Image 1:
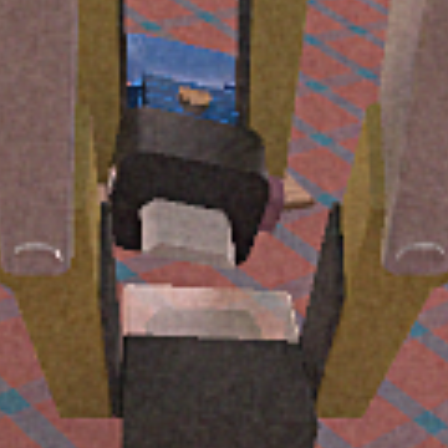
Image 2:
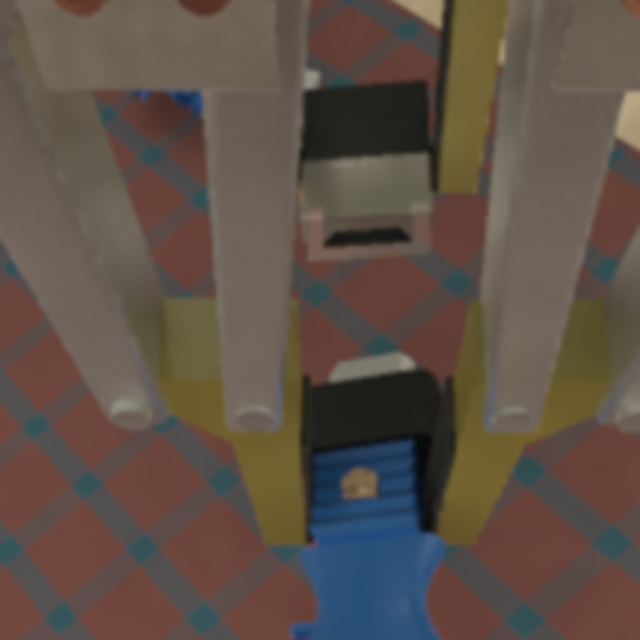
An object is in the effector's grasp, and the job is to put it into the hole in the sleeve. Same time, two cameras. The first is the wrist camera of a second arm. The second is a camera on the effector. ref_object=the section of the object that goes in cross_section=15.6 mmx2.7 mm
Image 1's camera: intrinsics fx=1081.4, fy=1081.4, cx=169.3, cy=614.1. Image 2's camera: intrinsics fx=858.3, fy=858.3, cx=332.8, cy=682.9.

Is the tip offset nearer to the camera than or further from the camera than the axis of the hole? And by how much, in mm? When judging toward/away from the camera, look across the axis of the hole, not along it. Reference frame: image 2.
further, 3.4 mm

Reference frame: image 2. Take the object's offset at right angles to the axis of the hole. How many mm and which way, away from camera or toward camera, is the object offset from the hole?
3.4 mm away from the camera.

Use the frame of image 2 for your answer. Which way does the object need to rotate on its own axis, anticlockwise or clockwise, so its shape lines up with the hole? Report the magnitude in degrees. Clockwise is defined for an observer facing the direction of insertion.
clockwise, 8.9°

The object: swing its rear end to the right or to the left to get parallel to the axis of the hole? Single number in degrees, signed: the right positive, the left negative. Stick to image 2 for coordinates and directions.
+0.1

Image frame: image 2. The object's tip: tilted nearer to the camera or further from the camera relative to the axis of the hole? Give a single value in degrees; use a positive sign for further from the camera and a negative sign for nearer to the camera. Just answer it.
+7.1
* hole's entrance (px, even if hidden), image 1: [203, 320]
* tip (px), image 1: [190, 255]
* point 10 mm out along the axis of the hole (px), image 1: [199, 283]
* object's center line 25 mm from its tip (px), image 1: [184, 167]
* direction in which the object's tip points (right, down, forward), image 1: [0.04, 0.81, -0.58]
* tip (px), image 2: [370, 362]
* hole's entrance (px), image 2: [367, 237]
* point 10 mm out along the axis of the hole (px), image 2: [367, 282]
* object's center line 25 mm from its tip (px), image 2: [370, 476]
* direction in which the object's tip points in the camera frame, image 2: [0.01, -0.92, 0.39]
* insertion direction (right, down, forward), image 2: [0.01, -0.96, 0.27]
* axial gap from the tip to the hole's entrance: 24.5 mm
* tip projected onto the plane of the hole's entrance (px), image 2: [369, 251]
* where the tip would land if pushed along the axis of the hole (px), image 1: [199, 340]
